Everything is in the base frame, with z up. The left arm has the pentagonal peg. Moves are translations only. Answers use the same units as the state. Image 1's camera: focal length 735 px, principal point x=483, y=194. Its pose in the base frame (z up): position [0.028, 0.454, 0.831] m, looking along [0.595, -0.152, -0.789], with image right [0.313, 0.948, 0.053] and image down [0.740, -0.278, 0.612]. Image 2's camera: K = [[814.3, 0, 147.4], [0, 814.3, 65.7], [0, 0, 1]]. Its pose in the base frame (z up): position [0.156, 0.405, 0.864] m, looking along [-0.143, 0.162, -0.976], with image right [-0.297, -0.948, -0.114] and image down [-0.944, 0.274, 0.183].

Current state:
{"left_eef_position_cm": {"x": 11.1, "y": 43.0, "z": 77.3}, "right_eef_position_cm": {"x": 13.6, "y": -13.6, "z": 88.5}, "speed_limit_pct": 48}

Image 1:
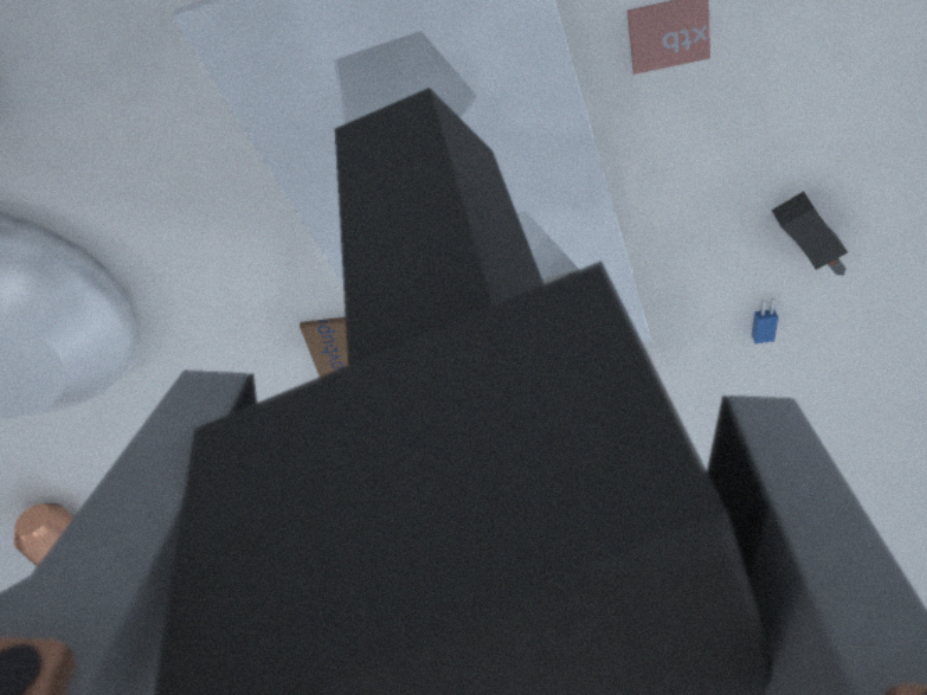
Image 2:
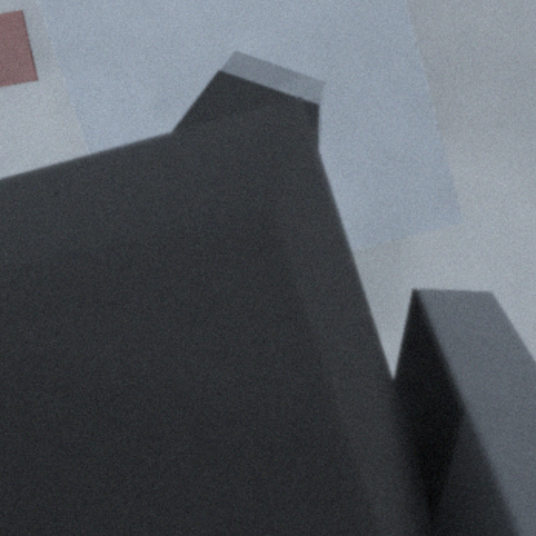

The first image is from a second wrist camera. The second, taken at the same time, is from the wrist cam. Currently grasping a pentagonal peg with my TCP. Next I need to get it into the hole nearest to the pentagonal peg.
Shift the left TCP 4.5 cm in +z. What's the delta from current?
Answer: {"x": 0.0, "y": 0.0, "z": 4.5}
